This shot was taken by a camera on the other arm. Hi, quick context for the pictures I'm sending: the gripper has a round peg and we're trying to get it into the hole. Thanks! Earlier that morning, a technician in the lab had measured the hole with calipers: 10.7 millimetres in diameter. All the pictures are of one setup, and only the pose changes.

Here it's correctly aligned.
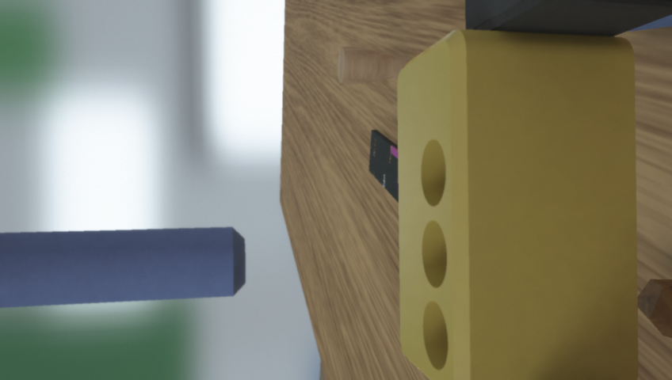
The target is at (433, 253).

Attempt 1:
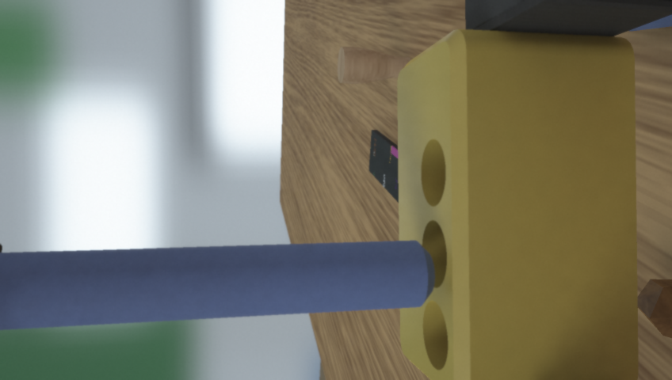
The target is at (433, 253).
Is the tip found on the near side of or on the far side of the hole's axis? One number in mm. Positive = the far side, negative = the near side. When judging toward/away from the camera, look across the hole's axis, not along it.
-1.8

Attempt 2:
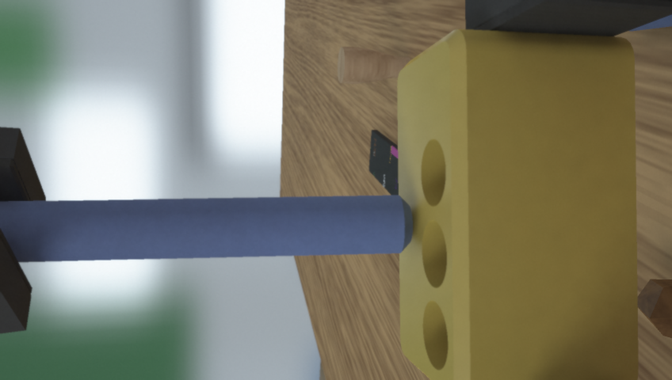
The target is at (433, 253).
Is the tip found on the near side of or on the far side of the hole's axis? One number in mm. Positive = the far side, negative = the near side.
9.3

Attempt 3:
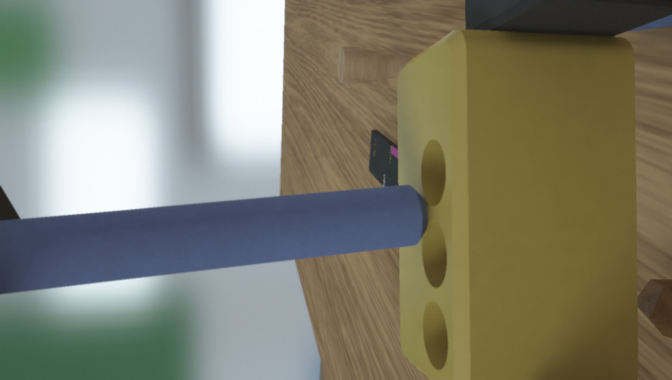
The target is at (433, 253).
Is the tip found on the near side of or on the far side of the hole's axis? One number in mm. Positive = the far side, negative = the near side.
4.4

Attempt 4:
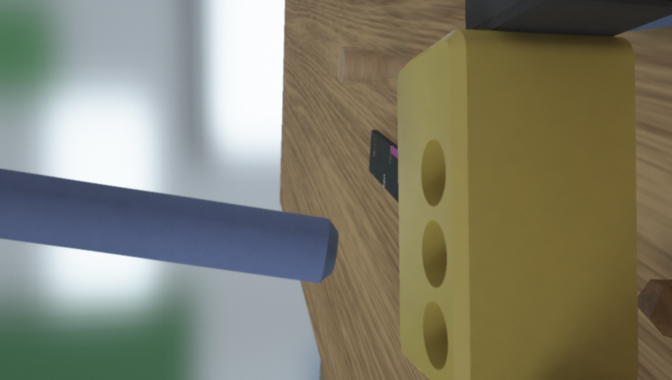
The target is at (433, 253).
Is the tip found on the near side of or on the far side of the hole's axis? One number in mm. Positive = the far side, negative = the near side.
1.9

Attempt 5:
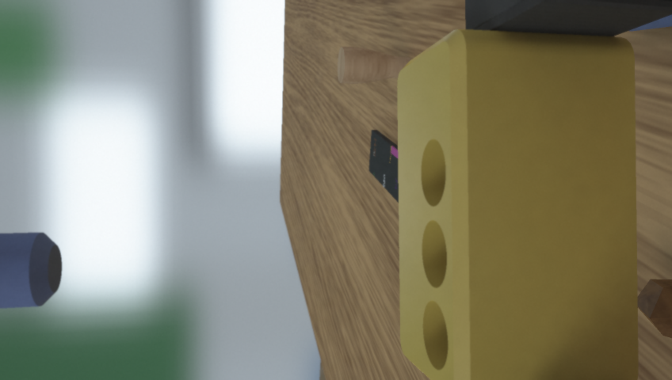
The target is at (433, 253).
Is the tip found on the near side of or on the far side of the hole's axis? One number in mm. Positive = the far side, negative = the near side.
0.0

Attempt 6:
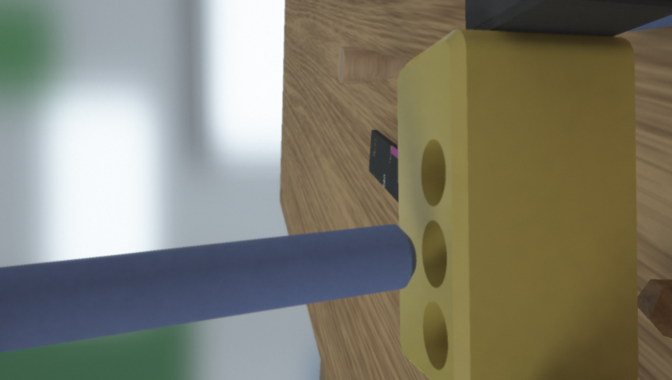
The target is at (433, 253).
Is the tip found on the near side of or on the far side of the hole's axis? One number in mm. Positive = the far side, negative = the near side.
0.1

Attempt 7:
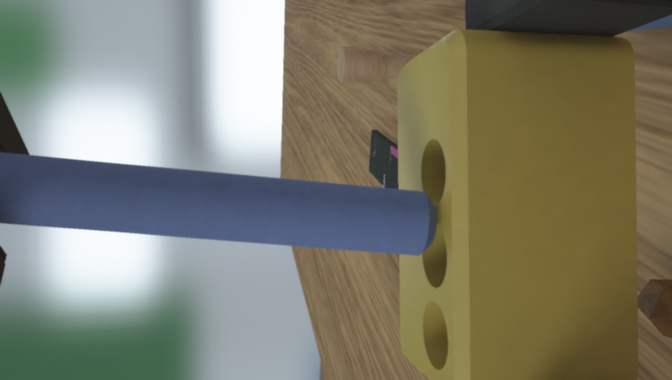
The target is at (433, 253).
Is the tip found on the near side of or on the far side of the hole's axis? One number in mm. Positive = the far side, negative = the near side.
-0.6
